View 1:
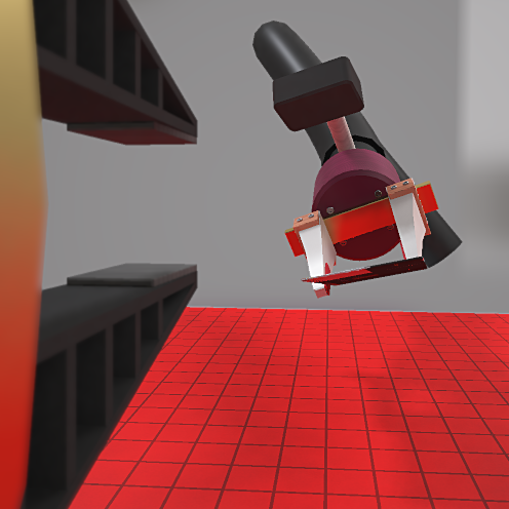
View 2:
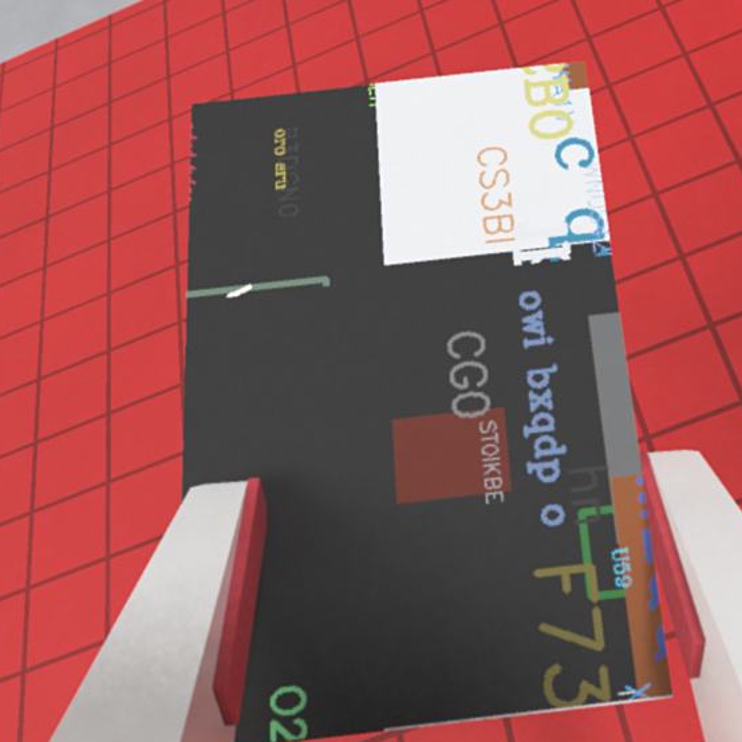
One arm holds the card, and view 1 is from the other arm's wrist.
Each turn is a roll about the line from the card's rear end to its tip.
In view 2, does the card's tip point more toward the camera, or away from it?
Away

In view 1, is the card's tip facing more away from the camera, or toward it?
Toward

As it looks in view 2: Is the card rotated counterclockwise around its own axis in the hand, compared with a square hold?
Yes

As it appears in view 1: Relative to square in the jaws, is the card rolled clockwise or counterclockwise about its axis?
Clockwise
